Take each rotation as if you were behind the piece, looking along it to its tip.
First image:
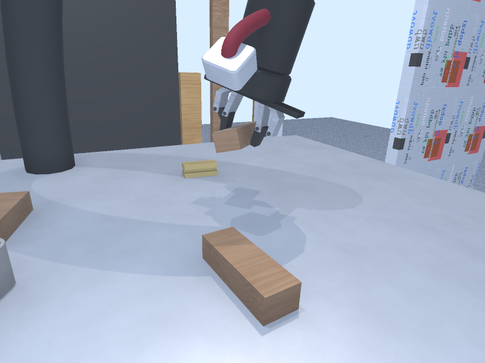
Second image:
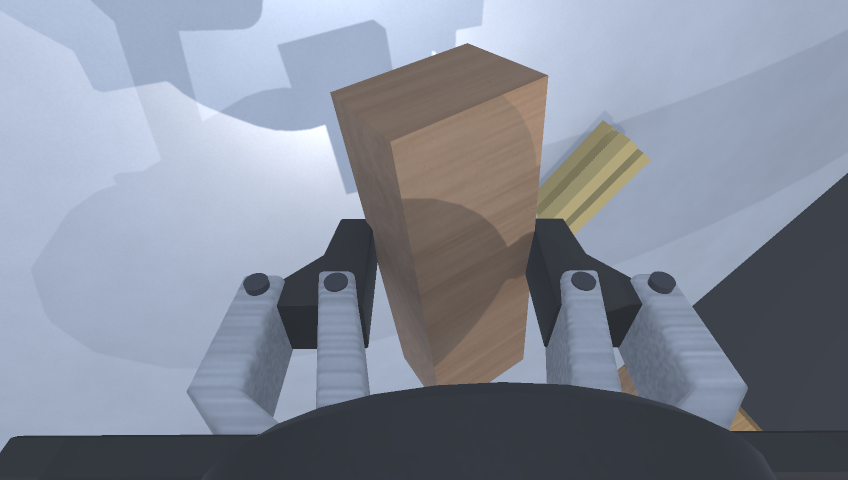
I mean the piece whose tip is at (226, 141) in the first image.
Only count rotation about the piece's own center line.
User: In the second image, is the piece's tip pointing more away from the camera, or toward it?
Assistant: toward

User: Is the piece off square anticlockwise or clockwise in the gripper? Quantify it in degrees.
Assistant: clockwise, 31.7°
